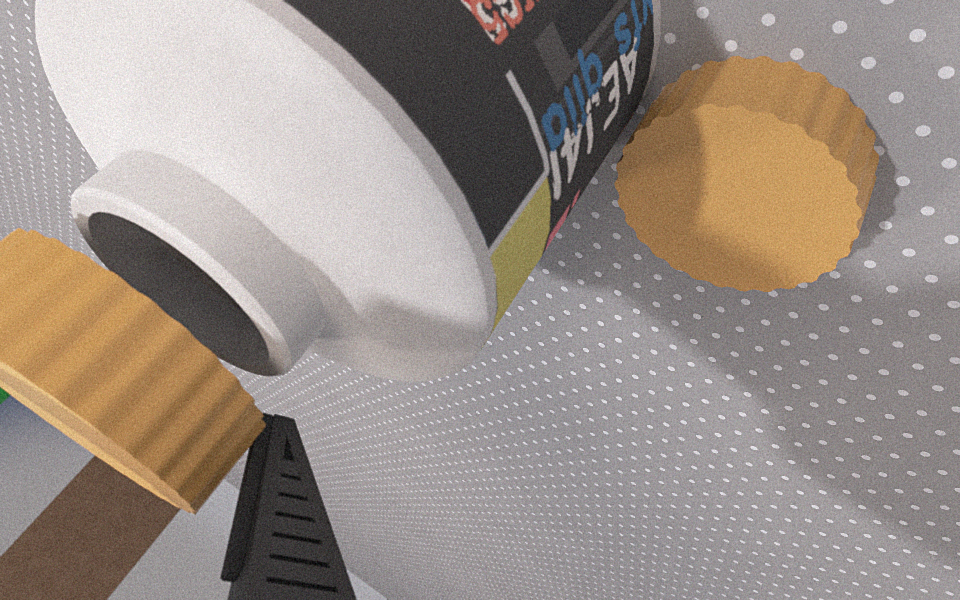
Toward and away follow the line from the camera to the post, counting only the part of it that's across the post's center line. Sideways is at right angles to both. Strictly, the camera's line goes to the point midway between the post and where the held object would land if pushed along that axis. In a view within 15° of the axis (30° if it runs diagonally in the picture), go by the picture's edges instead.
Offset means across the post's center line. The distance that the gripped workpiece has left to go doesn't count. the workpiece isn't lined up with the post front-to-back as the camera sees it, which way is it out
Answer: back, away from the camera
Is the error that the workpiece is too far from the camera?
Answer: Yes
